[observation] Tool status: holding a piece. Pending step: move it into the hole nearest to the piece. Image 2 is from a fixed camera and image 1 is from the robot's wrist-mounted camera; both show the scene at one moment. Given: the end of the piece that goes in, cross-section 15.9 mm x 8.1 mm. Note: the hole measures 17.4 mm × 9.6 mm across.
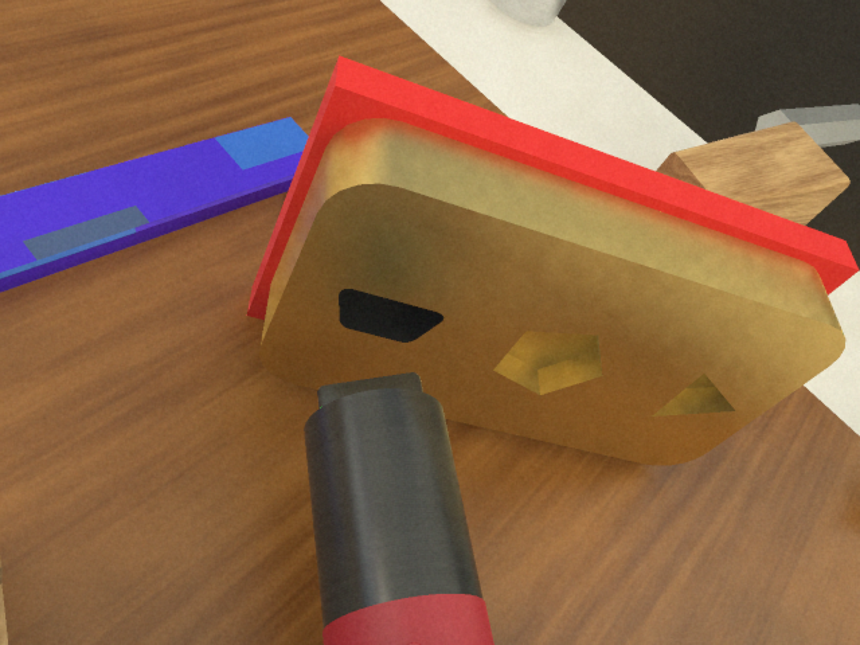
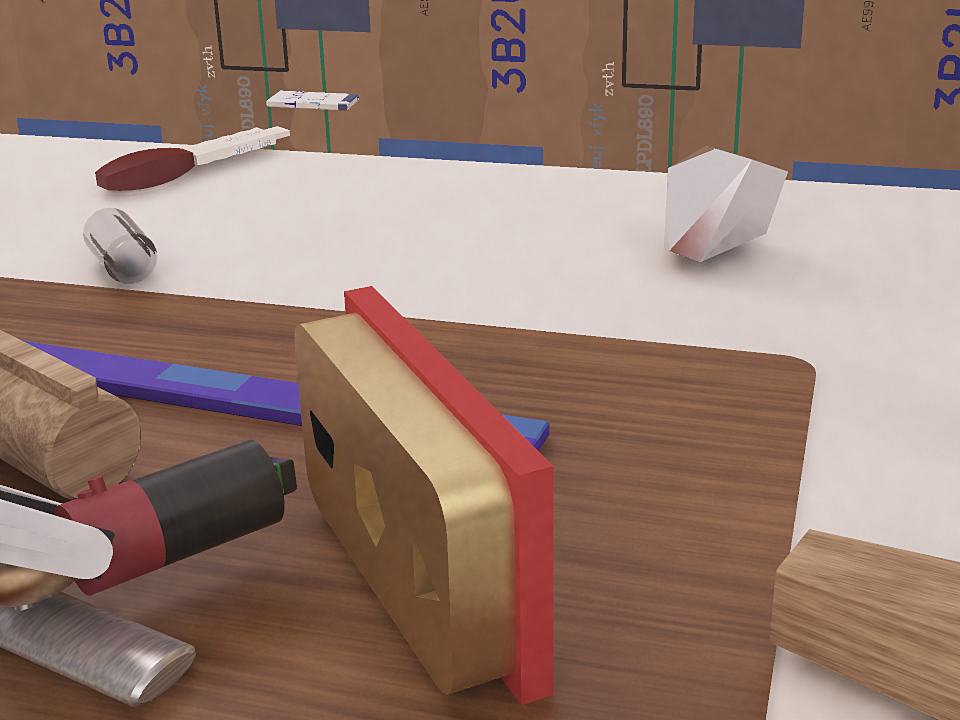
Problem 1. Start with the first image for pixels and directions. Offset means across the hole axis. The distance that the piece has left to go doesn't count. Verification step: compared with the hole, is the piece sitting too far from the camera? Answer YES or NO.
YES
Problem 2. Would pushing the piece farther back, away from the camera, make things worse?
Yes
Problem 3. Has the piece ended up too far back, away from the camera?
Yes
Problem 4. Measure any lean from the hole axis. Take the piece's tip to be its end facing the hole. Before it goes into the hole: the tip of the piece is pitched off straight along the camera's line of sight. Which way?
Toward the lens
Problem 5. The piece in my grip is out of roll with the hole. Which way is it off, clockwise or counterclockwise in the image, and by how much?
Counterclockwise, by 23°.
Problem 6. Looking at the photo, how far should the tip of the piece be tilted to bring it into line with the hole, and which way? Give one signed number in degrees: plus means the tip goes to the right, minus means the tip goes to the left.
11°
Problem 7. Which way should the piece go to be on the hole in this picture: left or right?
right
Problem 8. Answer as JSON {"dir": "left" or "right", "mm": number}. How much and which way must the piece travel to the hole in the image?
{"dir": "right", "mm": 2}
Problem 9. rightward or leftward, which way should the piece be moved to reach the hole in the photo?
rightward
